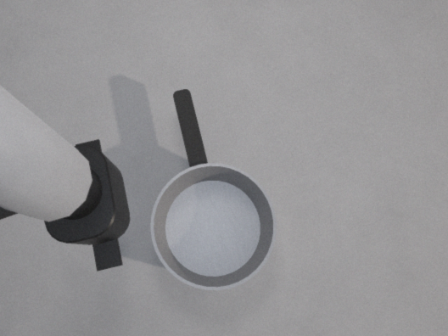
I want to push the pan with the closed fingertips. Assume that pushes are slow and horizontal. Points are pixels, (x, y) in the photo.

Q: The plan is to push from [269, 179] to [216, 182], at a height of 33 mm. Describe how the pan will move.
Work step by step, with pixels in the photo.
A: In the photo, it goes mostly left.
The center of mass is at [211, 221].
The push's line passes above the center of mass.
Pushing left, above the center of mass, turns it counterclockwise.
Answer: It slides, and turns counterclockwise by about 25° (seen from above).
